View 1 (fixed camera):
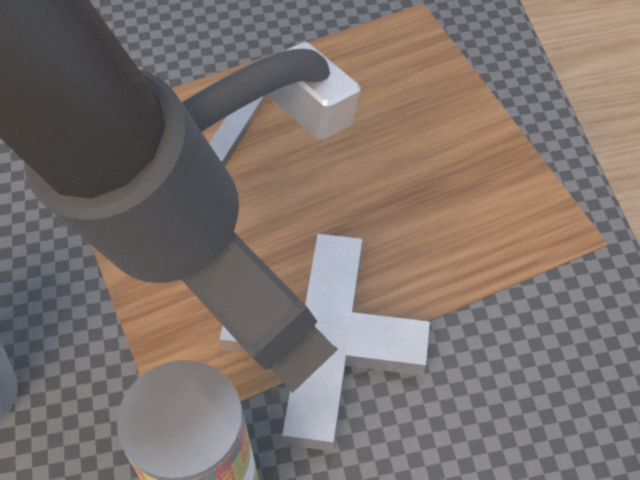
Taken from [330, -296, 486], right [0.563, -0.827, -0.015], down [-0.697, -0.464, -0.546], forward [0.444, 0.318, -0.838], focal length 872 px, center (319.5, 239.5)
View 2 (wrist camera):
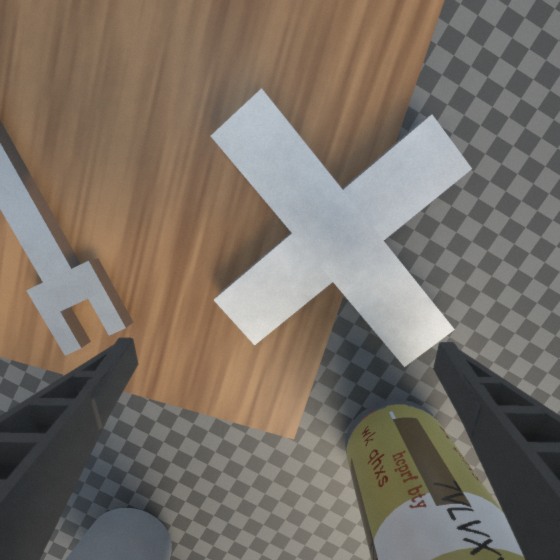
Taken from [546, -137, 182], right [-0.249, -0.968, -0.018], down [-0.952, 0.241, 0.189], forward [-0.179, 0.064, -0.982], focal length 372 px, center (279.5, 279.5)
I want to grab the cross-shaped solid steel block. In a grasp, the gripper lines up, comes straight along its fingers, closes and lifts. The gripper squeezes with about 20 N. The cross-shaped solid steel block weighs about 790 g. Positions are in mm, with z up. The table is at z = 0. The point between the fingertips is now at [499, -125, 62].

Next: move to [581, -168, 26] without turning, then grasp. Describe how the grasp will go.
The fingers miss it, and close on air.

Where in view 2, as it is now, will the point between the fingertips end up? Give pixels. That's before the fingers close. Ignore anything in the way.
[340, 97]

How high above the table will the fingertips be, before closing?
26 mm
